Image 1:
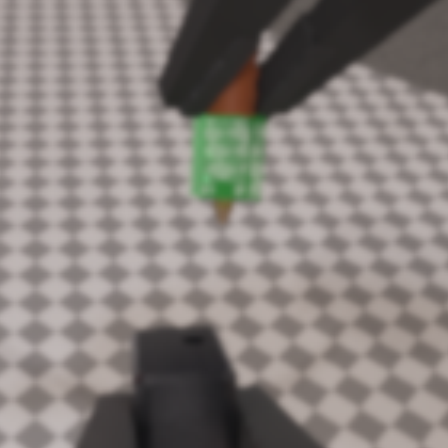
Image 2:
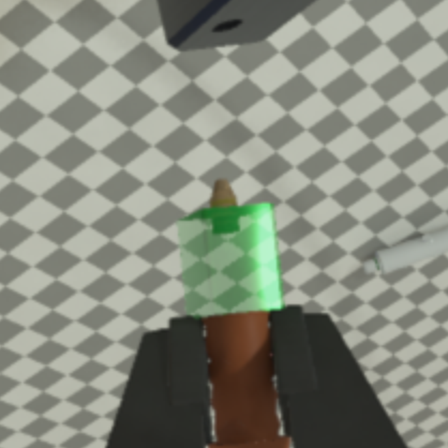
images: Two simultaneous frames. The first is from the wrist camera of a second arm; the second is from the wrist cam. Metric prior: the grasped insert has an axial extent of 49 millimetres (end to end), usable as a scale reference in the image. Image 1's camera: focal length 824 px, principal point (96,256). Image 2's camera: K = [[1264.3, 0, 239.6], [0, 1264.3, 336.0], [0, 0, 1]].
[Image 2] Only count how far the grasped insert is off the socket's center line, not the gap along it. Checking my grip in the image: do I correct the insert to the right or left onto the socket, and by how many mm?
Right, 6.0 mm
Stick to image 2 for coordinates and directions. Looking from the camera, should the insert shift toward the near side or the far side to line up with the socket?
Far side
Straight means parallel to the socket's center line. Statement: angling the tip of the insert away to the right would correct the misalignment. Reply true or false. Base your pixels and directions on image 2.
false
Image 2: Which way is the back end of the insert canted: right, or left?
It's canted left.
